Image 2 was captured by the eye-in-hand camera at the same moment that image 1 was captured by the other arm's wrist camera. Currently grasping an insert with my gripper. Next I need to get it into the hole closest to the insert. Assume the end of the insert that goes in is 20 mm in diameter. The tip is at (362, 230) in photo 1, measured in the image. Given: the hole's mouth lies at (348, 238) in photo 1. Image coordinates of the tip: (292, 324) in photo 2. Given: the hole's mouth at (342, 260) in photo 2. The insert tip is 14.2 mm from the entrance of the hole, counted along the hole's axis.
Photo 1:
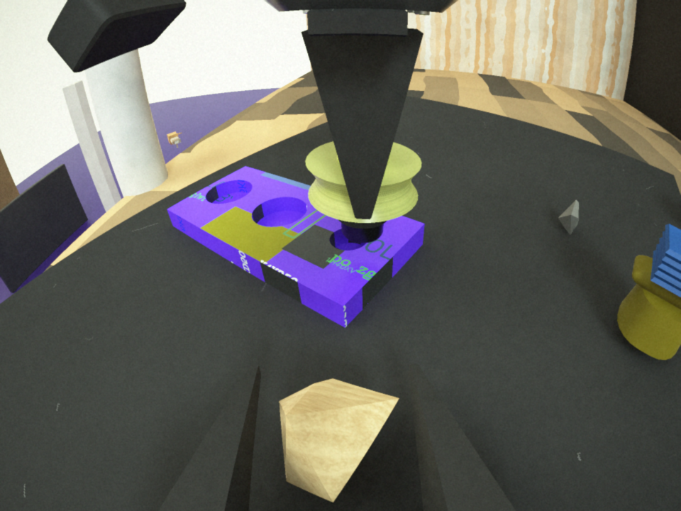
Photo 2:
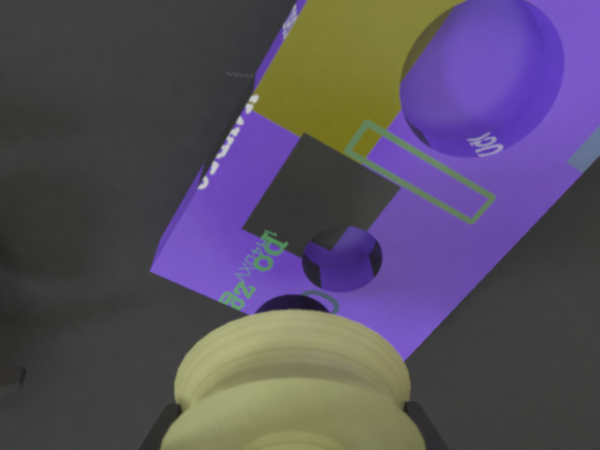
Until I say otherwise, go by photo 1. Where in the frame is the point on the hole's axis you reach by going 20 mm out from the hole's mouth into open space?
(346, 206)
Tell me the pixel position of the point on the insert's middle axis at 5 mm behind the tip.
(362, 222)
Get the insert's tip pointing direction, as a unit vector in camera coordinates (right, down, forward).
[0.02, 0.76, 0.65]
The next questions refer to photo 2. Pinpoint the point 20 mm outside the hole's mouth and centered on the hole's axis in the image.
(351, 311)
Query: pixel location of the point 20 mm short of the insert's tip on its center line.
(292, 391)
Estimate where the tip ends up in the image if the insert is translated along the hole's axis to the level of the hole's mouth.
(291, 287)
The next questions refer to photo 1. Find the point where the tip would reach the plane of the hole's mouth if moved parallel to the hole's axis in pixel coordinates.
(362, 254)
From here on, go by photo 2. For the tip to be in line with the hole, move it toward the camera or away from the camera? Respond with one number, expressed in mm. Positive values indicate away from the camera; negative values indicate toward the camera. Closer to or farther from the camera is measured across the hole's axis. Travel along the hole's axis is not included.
-7.1
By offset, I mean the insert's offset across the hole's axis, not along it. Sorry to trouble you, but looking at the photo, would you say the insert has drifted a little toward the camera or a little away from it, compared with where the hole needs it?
away
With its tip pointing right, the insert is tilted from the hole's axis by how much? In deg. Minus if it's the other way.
1
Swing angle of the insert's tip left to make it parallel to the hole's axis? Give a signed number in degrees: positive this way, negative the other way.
1
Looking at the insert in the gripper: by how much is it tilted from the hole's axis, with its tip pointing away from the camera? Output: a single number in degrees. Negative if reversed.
-2
